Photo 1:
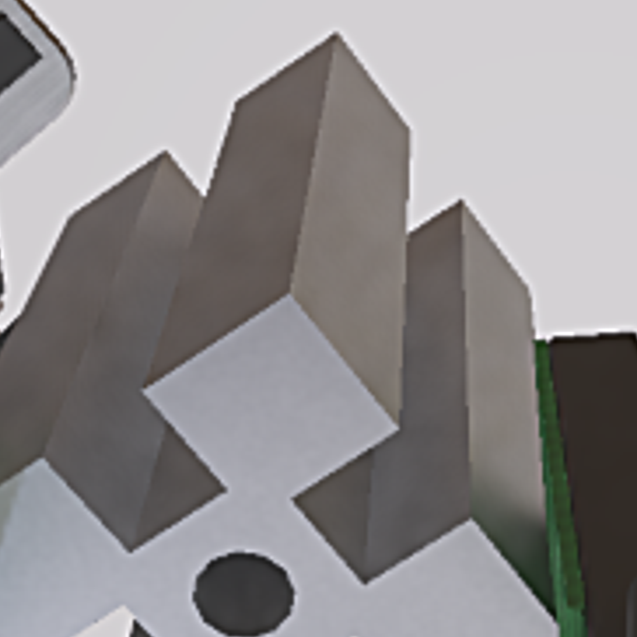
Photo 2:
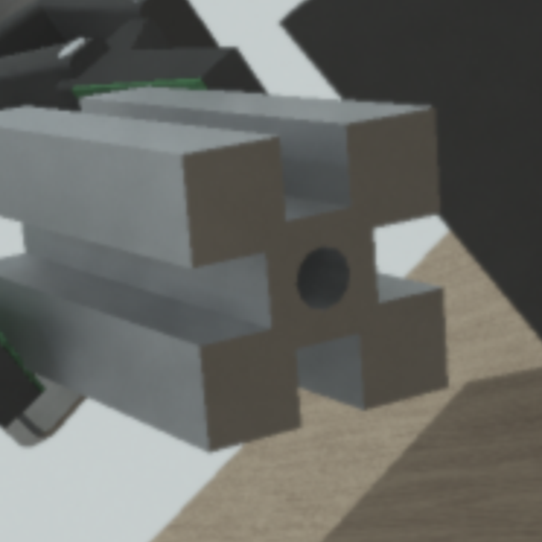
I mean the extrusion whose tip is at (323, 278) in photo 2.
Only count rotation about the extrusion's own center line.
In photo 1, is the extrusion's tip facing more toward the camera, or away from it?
away
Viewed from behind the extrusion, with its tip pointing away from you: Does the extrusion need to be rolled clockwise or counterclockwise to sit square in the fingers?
clockwise
